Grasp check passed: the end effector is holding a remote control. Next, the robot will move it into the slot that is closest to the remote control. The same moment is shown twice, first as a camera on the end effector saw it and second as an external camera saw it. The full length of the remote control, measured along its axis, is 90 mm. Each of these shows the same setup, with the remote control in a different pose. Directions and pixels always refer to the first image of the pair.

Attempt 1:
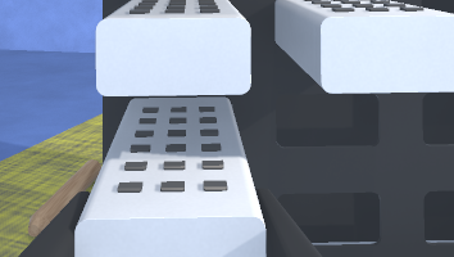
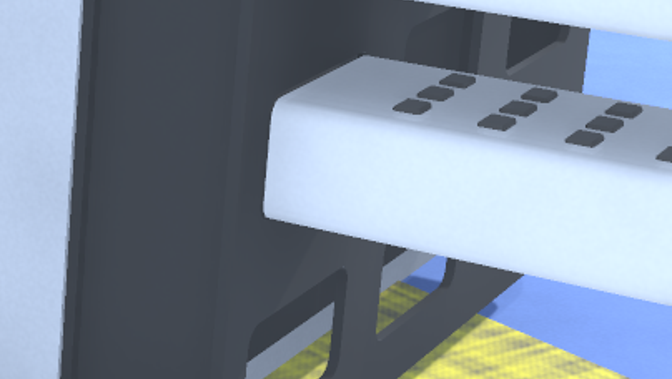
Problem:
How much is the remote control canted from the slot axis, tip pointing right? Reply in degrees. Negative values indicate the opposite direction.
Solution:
0
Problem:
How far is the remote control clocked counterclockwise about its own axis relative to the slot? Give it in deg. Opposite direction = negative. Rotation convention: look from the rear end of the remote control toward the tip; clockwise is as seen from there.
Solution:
0
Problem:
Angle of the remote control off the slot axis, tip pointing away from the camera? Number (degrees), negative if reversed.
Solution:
0
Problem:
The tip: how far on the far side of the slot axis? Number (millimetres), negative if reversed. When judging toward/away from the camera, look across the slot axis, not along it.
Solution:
0.0
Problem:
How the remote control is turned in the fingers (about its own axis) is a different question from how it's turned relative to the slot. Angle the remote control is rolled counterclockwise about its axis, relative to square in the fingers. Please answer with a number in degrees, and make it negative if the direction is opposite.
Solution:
0
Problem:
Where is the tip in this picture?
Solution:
(180, 123)
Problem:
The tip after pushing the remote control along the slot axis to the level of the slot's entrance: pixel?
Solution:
(180, 123)
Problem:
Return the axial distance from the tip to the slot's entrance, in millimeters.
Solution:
0.1 mm

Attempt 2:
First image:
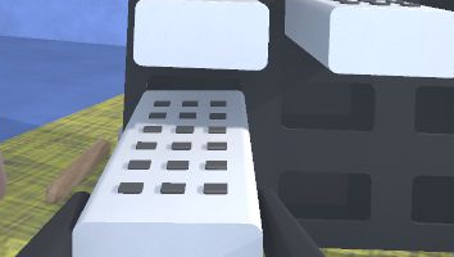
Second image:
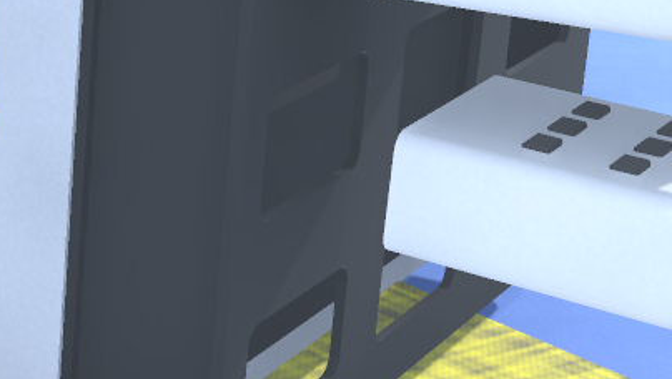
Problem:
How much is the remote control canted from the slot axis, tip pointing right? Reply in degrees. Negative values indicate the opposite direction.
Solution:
+3
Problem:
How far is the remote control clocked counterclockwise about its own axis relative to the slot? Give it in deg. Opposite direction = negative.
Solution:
+3
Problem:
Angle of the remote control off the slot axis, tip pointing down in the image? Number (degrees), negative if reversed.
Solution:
-2
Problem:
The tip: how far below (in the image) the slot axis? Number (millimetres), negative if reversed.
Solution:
0.0
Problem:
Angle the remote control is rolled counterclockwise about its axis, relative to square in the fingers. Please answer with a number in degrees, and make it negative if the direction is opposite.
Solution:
0
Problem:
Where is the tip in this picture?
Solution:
(193, 115)
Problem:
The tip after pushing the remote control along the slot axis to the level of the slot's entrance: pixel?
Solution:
(193, 101)
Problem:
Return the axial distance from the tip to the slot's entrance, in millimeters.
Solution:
19.4 mm

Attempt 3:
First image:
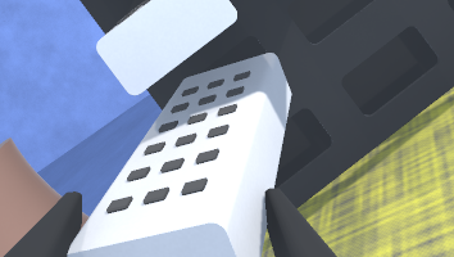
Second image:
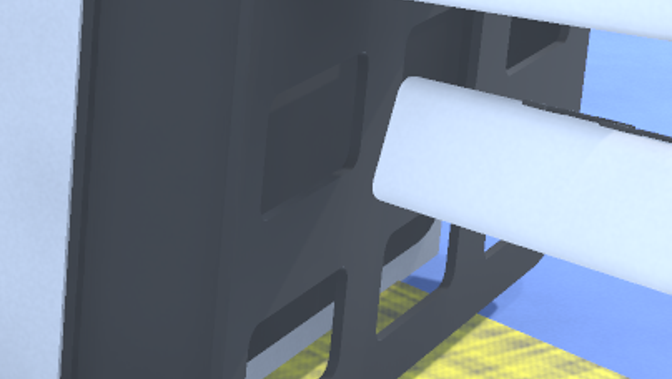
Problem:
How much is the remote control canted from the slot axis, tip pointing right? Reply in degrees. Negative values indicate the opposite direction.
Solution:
+14
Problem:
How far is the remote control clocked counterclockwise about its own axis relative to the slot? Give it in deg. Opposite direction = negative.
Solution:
-16
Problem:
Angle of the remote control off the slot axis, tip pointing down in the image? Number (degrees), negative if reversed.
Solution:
-10
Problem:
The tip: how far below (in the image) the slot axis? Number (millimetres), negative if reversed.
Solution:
-2.0
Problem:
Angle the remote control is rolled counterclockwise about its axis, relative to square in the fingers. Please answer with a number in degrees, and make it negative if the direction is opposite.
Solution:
+22
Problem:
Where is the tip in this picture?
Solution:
(235, 89)
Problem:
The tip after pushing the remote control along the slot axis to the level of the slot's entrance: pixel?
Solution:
(231, 76)
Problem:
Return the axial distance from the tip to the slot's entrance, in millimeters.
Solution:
21.0 mm

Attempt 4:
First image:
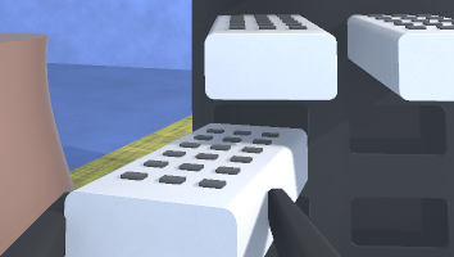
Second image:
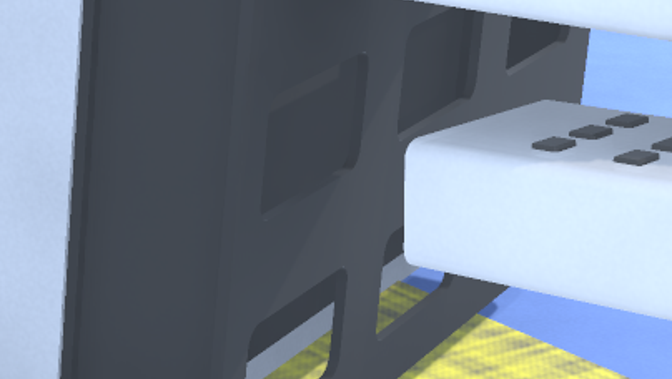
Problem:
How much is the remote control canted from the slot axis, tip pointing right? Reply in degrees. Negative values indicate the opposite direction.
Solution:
+14
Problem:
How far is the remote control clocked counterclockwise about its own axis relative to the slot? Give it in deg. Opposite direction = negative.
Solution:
0
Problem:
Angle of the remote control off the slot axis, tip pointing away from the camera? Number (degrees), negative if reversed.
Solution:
+8
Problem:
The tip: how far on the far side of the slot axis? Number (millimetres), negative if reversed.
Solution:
+0.6
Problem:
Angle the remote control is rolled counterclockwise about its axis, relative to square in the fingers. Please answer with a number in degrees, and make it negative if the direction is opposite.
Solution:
-1
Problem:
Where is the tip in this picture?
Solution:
(254, 152)
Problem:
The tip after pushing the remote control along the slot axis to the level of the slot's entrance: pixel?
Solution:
(252, 131)
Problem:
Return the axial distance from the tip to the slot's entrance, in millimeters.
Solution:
26.1 mm
